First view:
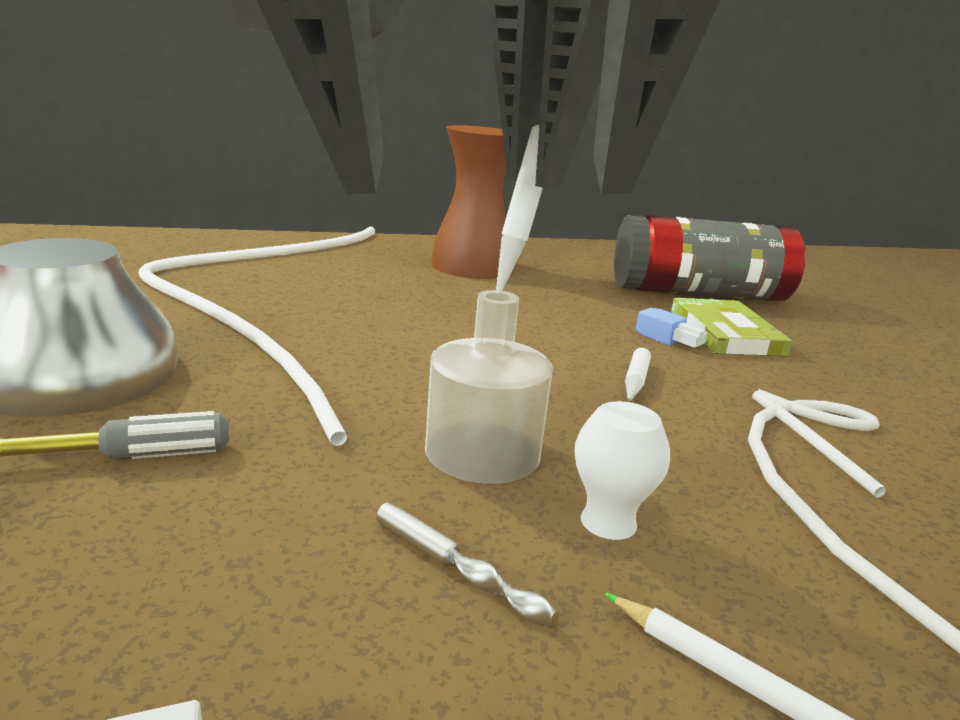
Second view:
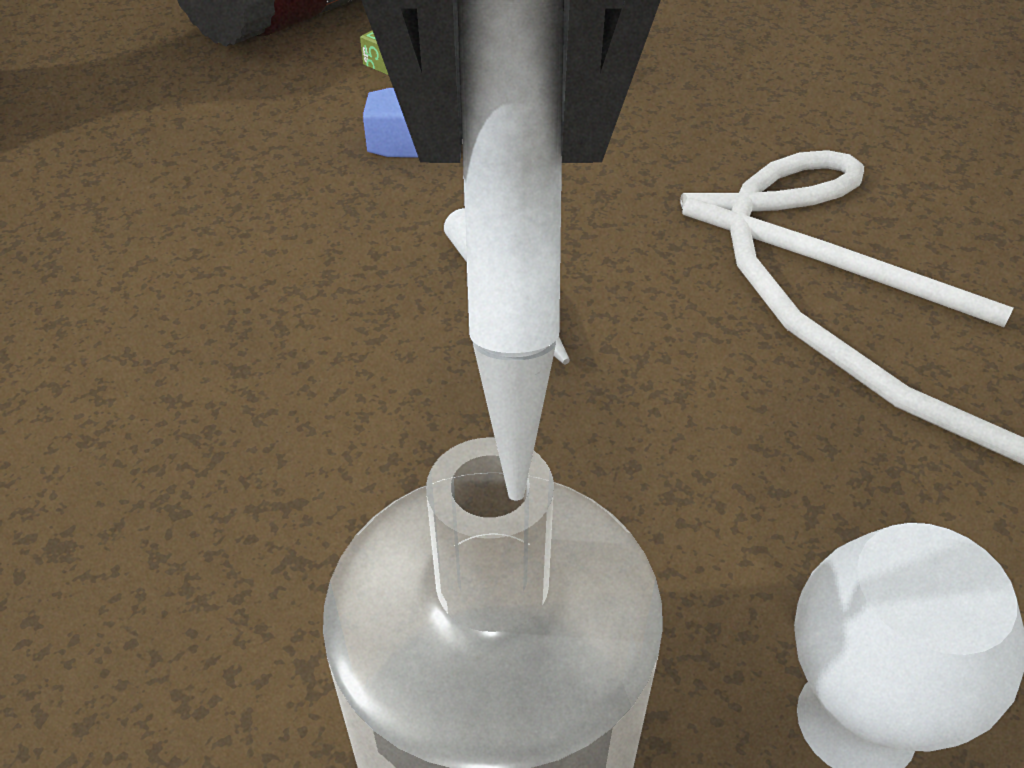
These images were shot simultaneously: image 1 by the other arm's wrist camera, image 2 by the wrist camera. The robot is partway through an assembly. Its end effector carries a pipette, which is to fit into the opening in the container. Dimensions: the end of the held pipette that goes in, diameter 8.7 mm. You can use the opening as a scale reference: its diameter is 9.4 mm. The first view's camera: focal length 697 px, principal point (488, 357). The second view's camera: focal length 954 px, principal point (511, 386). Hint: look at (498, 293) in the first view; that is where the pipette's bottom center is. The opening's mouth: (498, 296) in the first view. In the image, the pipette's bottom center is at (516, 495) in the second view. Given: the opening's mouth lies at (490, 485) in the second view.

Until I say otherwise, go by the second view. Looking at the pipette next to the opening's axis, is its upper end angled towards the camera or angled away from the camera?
Away
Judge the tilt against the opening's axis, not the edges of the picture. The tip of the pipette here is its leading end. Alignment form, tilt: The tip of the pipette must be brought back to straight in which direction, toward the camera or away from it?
The tip must be brought back 17° away from the camera.
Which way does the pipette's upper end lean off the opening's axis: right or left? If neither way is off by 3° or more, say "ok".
ok
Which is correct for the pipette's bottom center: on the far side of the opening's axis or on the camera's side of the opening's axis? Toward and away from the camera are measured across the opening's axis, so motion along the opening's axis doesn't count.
Camera's side
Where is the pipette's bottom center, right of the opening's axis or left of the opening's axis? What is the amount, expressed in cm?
0.30 cm right
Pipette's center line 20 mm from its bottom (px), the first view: (514, 238)
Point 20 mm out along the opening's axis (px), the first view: (504, 243)
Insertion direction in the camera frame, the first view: [-0.09, 0.91, 0.39]
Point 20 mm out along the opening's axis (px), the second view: (487, 365)
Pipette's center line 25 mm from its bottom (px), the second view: (513, 294)
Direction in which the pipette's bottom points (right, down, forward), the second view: [0.01, 0.87, 0.49]
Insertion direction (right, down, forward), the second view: [0.00, 0.70, 0.72]
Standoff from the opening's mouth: 0.30 cm
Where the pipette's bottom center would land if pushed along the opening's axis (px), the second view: (516, 511)
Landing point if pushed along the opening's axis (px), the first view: (497, 301)
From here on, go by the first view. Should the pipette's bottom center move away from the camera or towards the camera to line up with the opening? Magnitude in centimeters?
0.49 cm away
